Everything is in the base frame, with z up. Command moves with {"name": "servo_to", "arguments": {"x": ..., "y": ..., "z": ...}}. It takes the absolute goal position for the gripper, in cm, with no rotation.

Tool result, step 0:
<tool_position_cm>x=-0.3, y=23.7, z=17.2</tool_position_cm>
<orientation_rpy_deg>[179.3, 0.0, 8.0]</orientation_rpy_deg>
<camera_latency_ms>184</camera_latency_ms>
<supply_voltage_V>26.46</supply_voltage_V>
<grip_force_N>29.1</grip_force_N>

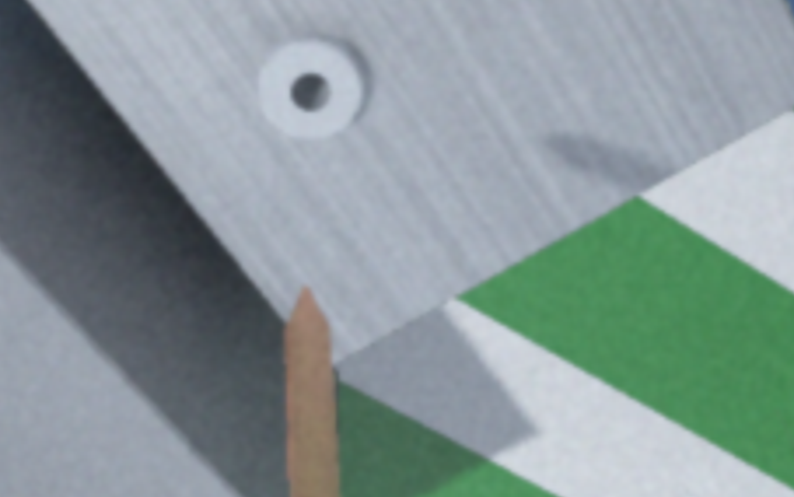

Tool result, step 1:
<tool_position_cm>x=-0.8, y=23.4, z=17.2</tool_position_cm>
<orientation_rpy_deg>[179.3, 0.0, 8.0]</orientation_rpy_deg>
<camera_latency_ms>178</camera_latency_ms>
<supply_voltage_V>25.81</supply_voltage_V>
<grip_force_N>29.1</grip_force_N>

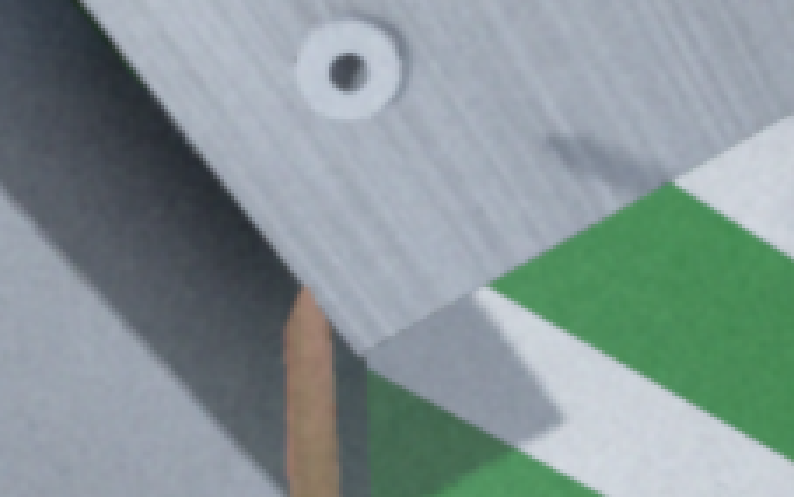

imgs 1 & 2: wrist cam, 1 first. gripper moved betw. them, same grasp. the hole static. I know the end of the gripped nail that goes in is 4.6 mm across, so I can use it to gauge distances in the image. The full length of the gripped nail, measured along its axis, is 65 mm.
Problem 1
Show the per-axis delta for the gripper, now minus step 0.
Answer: x=-0.5, y=-0.3, z=0.0
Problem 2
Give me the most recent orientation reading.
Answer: [179.3, 0.0, 8.0]
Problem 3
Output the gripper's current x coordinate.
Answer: -0.8
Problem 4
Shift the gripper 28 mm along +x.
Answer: {"name": "servo_to", "arguments": {"x": 2.0, "y": 23.4, "z": 17.2}}
